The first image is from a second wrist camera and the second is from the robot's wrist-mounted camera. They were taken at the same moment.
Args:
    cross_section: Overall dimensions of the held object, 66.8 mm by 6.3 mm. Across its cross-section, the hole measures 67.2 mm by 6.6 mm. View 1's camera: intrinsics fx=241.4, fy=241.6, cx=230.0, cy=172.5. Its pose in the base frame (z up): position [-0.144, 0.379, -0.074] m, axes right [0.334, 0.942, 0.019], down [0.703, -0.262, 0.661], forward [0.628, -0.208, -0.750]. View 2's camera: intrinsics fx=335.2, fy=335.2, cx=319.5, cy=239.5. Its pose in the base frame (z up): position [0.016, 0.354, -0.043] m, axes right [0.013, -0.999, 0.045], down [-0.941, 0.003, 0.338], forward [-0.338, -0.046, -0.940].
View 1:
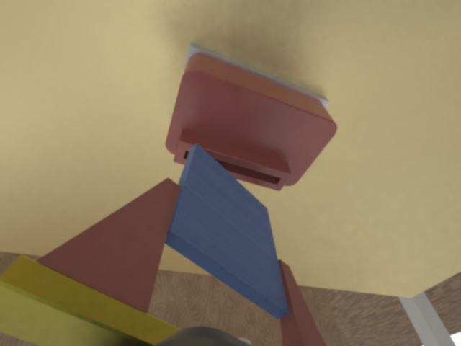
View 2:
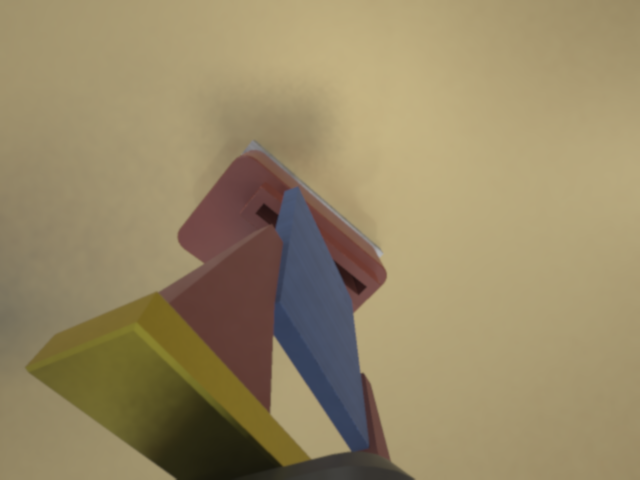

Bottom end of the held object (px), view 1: (231, 180)
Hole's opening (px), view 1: (234, 168)
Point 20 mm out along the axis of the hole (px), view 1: (235, 190)
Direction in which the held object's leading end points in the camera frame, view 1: [0.00, -0.51, 0.86]
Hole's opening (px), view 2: (313, 251)
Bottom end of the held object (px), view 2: (321, 250)
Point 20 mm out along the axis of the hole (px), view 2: (315, 269)
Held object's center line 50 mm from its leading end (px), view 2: (321, 329)
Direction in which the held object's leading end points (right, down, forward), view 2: [0.00, -0.51, 0.86]
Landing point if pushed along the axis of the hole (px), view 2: (320, 245)
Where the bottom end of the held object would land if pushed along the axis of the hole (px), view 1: (231, 173)
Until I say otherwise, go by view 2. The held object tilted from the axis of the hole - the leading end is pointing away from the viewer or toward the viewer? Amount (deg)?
Toward, 10.4 degrees
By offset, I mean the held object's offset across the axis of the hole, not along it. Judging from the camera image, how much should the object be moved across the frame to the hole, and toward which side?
4 mm toward the left
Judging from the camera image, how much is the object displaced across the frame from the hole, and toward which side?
4 mm toward the right
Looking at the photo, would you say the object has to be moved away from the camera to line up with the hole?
Yes
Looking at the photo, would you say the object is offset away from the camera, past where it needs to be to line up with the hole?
No
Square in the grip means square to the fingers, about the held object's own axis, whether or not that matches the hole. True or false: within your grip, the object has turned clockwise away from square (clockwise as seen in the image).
True
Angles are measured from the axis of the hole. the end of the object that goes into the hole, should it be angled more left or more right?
left
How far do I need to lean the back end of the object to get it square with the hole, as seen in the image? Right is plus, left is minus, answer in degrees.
3.6°
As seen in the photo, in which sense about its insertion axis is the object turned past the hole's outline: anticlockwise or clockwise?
clockwise
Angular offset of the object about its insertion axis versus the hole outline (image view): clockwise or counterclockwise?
clockwise
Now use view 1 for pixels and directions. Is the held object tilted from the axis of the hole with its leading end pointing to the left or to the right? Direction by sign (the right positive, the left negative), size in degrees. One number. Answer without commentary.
+0.8
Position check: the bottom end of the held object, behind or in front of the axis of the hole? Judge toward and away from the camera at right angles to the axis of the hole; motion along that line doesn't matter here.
Behind
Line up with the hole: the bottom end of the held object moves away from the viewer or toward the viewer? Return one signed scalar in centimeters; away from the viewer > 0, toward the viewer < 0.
-0.4
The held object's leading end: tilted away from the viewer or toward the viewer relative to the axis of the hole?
Away
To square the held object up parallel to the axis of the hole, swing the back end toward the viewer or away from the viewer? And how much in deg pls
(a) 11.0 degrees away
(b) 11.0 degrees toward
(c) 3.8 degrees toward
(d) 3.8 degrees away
a
